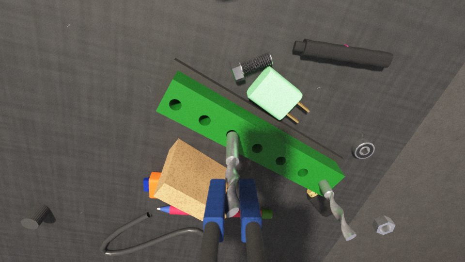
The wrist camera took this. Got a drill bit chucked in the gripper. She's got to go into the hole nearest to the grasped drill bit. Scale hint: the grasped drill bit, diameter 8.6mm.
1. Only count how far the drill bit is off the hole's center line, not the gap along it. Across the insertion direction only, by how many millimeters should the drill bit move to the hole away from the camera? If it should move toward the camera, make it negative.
+4 mm
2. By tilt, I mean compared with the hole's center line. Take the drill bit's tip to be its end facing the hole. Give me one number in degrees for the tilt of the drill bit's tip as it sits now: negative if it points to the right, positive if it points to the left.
-1.6°
